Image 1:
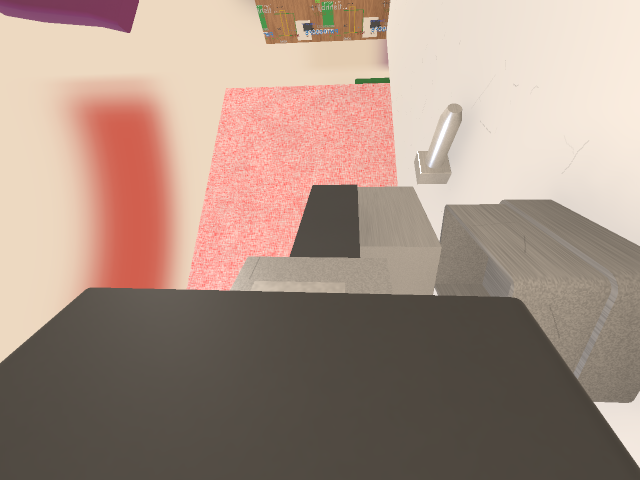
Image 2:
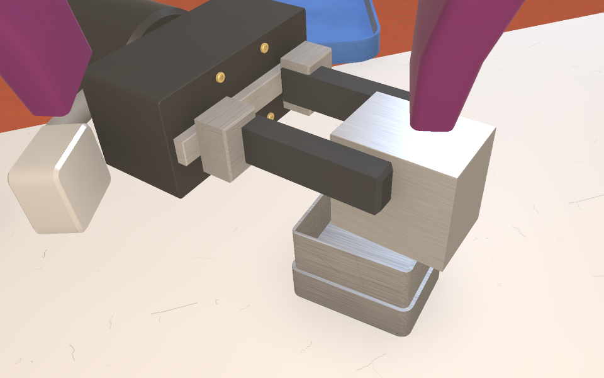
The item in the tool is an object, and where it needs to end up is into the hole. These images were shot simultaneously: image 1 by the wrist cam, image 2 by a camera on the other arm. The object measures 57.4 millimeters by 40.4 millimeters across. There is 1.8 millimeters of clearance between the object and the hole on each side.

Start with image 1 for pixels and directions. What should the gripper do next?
Twist the object 4.9 degrees anticlockwise, as seen from its tail end. Shift the object 15.0 mm toward the bottom of the picture and 15.5 mm toward the viewer. Then push it straight in.
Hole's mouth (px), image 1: (461, 283)
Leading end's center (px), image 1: (419, 249)
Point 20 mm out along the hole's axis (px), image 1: (411, 283)
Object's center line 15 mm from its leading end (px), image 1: (387, 248)
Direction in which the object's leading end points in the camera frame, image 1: [1.00, 0.00, -0.08]
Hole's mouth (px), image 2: (367, 222)
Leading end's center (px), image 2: (404, 221)
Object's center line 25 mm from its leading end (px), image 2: (408, 181)
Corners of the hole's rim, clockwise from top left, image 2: (334, 181), (439, 213), (407, 270), (294, 230)
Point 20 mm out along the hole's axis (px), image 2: (368, 191)
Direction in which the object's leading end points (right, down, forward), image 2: [0.04, 0.76, 0.64]
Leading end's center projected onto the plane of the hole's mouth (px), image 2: (403, 240)
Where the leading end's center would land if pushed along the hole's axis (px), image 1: (446, 249)
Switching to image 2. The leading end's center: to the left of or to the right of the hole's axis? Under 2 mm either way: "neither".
Right
